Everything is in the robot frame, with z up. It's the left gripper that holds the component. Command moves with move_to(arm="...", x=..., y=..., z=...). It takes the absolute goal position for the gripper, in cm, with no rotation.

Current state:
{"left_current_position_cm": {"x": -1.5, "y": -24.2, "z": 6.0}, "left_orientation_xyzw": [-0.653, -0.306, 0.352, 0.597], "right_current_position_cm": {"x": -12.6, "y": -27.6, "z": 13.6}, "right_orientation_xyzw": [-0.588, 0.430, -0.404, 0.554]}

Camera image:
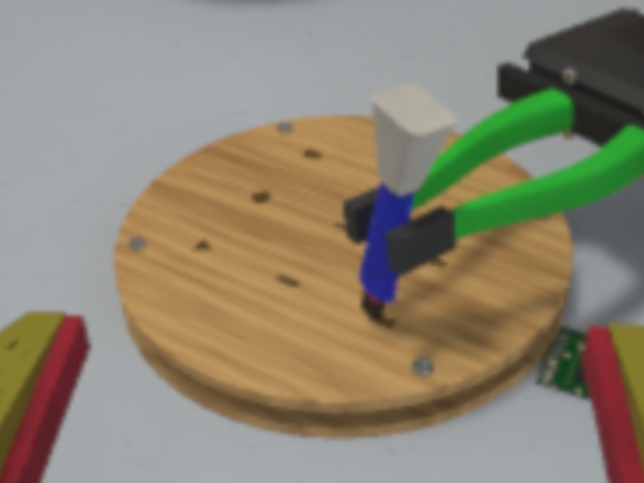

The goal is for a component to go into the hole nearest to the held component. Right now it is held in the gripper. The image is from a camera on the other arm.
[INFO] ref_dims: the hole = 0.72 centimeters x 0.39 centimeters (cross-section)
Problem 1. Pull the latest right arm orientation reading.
[-0.588, 0.430, -0.404, 0.554]
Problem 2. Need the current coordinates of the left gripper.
{"x": -1.5, "y": -24.2, "z": 6.0}
